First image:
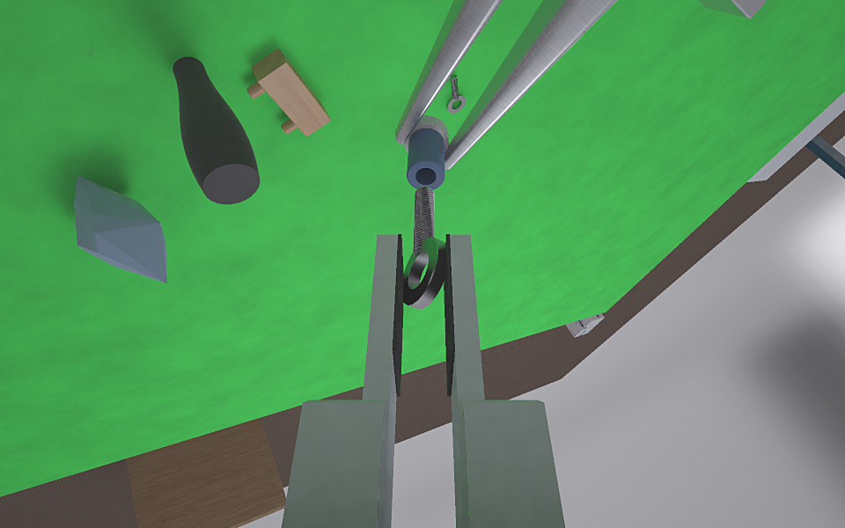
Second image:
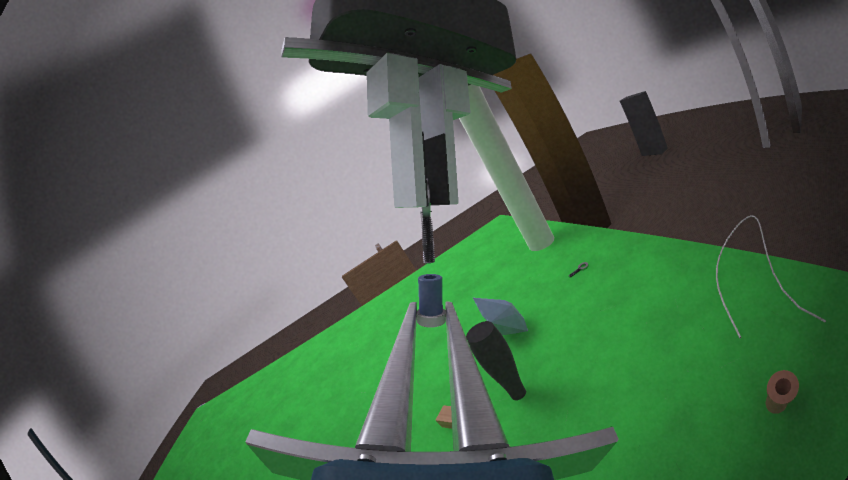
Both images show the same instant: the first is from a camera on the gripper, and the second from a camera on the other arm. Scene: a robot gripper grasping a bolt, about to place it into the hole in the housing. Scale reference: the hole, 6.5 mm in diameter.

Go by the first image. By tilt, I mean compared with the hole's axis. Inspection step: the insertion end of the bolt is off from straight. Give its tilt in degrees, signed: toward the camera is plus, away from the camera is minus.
3°
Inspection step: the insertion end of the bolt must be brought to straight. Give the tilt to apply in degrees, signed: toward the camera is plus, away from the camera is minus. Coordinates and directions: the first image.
-3°
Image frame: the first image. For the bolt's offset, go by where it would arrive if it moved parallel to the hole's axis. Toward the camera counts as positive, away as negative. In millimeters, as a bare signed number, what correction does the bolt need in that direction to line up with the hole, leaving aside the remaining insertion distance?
0.9
